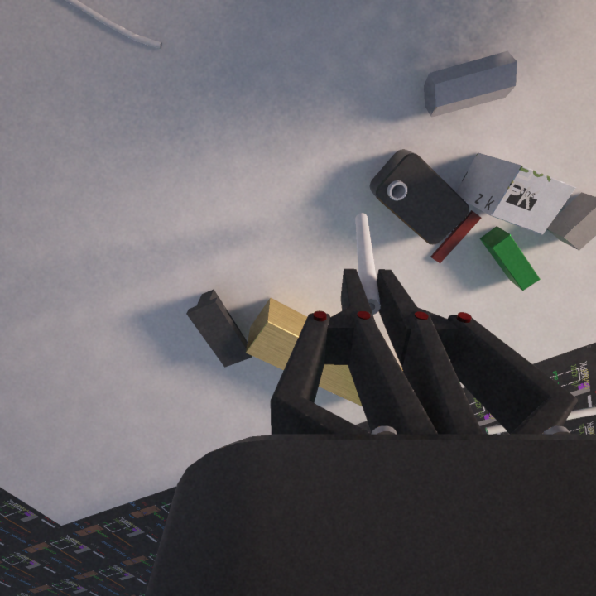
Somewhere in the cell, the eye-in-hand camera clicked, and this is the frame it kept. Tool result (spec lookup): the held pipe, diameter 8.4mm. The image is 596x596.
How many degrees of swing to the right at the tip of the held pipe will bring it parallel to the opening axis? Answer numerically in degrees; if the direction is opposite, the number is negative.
-8
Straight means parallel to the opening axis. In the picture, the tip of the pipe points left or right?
right
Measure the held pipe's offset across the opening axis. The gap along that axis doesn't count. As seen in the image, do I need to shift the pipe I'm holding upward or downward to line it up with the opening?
upward
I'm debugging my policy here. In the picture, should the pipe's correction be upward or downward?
Upward
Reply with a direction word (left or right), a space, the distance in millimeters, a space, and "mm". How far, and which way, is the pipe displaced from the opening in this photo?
left 26 mm
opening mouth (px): (398, 191)
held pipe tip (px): (361, 218)
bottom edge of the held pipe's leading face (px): (360, 224)
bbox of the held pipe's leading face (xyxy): [355, 212, 367, 224]
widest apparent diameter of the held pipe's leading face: 12 px
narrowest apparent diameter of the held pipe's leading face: 11 px
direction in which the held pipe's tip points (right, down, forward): [0.13, -0.50, 0.86]
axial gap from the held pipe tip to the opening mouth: 0.7 cm
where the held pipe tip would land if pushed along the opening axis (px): (359, 215)
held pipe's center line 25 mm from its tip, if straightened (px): (368, 230)
